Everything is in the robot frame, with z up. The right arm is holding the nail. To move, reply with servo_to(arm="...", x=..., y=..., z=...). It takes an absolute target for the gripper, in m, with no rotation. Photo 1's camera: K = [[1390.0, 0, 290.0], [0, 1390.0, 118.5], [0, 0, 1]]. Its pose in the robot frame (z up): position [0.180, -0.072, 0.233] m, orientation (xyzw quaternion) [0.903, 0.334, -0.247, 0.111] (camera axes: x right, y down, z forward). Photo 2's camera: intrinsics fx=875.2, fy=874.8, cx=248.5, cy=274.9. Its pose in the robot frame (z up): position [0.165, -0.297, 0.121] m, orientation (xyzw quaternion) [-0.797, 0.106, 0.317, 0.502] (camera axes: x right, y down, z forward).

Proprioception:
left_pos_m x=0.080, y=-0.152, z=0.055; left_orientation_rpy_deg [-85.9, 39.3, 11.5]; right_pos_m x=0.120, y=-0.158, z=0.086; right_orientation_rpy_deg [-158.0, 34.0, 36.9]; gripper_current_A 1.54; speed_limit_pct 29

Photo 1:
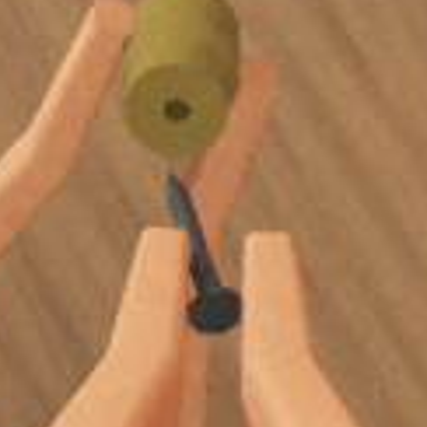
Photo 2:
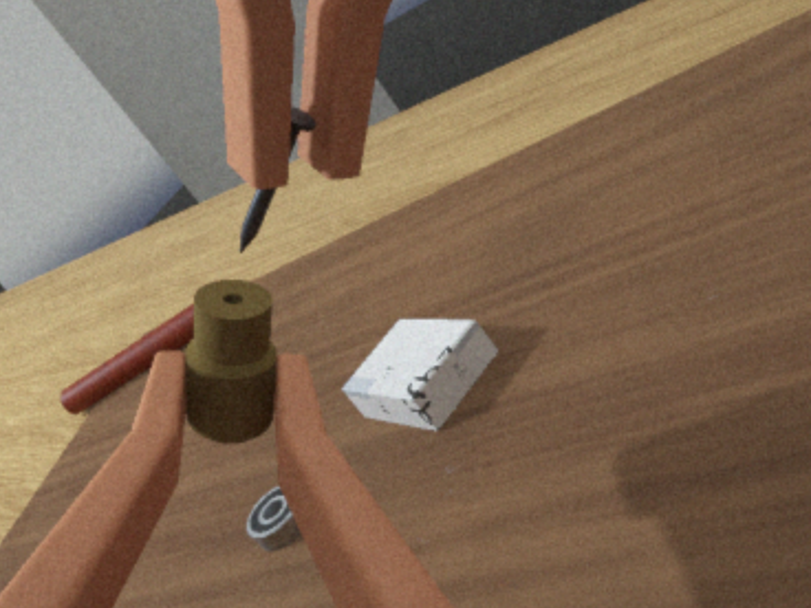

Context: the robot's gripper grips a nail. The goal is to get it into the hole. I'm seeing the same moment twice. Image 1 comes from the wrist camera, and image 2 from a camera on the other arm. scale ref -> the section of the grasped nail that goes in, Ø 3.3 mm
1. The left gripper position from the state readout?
x=0.080, y=-0.152, z=0.055

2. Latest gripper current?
1.54 A
